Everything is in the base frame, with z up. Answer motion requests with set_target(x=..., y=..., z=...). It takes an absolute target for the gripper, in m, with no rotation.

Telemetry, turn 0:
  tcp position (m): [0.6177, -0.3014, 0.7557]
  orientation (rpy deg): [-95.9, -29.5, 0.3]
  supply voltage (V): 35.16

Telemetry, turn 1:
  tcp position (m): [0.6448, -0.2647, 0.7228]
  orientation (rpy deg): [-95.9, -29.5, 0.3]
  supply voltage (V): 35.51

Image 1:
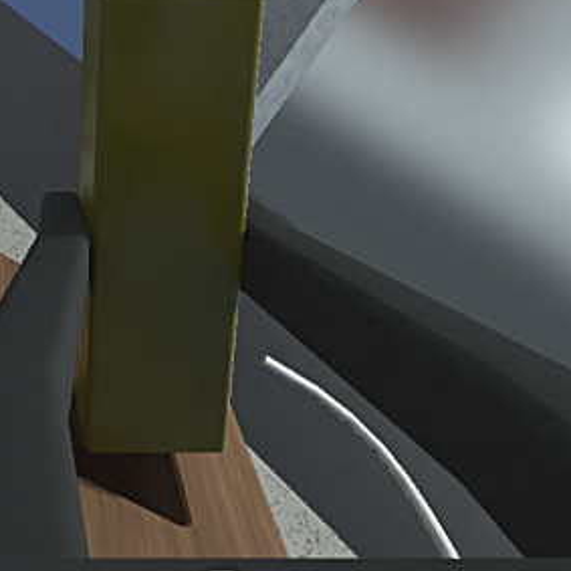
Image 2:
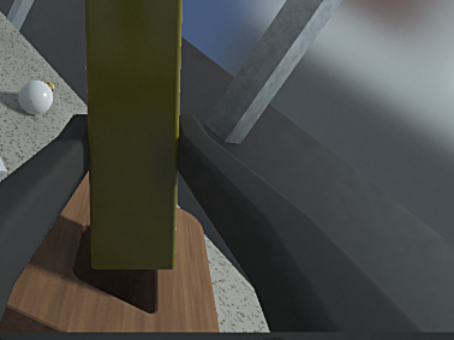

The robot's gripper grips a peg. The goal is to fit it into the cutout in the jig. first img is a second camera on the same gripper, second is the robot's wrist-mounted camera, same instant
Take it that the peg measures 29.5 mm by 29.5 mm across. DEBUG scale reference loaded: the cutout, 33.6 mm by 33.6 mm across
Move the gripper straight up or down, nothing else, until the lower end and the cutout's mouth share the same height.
set_target(x=0.6448, y=-0.2647, z=0.7133)
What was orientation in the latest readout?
[-95.9, -29.5, 0.3]
